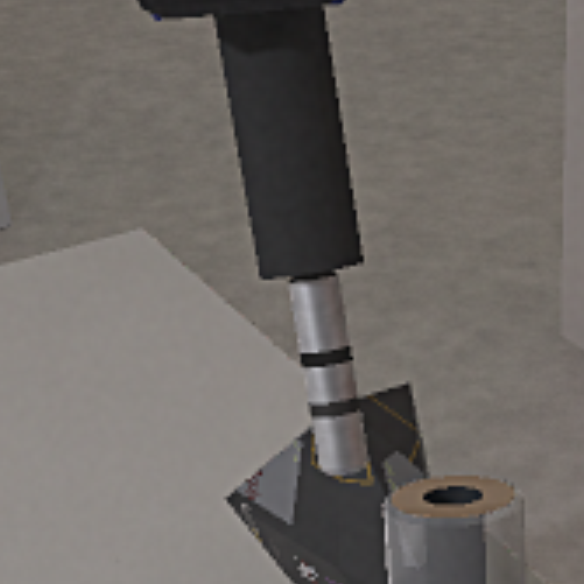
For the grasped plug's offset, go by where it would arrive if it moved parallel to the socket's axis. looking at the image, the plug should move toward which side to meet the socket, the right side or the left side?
the right side
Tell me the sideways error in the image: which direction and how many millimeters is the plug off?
Left, 7.4 mm
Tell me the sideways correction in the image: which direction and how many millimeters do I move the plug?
Right, 7.4 mm
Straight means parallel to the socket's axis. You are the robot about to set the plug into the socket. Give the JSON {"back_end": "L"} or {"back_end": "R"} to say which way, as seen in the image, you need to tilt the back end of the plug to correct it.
{"back_end": "R"}
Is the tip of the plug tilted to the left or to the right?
The tip is tilted to the right.
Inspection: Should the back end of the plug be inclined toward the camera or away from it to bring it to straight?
The back end should be inclined 7° toward the camera.
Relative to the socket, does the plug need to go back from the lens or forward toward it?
Forward toward the lens, 1.6 mm.
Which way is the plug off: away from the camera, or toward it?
away
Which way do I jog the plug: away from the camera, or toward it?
toward
